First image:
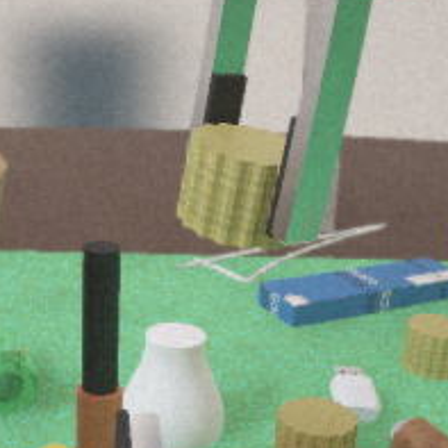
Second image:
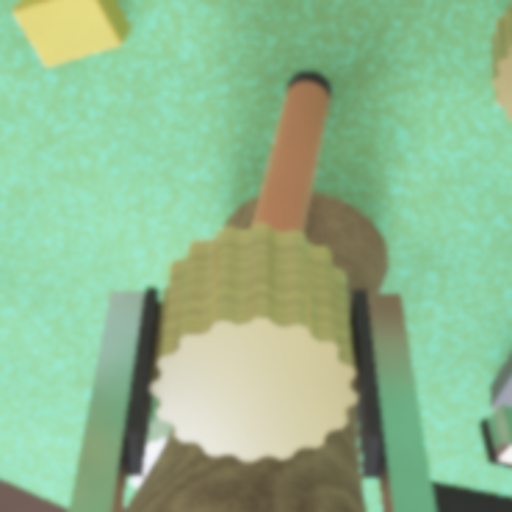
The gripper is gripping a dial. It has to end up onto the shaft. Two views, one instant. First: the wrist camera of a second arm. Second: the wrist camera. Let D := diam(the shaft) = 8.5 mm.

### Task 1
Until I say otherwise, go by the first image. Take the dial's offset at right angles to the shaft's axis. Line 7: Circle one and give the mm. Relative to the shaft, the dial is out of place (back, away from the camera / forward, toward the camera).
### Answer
Back, away from the camera, 13.9 mm
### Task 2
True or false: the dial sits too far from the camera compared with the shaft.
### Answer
True
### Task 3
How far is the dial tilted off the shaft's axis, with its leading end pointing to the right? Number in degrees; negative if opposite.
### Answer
-8
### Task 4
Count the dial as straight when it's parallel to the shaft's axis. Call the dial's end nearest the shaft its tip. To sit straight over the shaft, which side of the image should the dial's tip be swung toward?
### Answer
Right
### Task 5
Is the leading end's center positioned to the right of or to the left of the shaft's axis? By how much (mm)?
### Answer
30.7 mm right
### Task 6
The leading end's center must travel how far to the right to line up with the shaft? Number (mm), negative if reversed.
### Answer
-30.7
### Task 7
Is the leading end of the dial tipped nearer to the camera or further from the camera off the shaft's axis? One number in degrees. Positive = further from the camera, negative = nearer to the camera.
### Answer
6
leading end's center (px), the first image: [237, 223]
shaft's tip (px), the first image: [101, 246]
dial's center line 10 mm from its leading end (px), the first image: [245, 183]
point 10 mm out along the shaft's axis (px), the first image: [102, 203]
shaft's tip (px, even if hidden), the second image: [235, 415]
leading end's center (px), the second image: [255, 295]
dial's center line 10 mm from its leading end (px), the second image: [255, 342]
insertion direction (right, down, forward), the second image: [0.16, -0.59, 0.79]
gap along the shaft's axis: 2.6 mm
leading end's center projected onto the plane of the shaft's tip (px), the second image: [258, 284]
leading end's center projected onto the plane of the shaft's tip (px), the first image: [236, 233]
